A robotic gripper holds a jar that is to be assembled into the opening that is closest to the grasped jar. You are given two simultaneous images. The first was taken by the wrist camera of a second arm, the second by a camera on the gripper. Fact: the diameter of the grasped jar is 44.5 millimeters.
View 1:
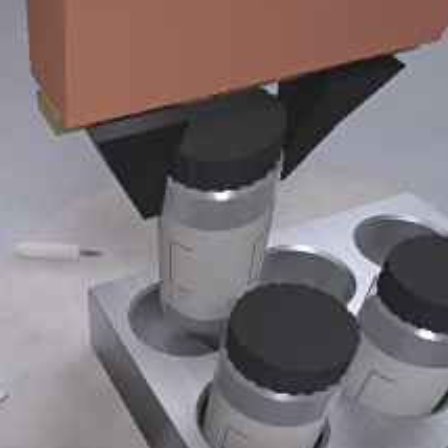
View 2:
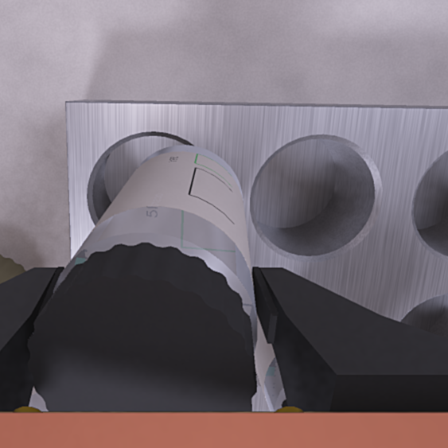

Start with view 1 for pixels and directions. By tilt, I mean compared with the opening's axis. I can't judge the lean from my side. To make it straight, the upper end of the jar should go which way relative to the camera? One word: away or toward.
away
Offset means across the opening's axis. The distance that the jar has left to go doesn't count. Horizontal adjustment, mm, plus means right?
-10 mm
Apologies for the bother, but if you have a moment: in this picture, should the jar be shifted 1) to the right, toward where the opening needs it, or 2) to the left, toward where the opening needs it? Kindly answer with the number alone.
2
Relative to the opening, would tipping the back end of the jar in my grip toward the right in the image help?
Yes
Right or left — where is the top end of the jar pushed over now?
It is pushed over to the left.
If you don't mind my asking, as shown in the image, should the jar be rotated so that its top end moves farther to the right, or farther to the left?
Its top end should move 4° farther to the right.
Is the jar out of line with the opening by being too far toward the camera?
No
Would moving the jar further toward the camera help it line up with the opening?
Yes
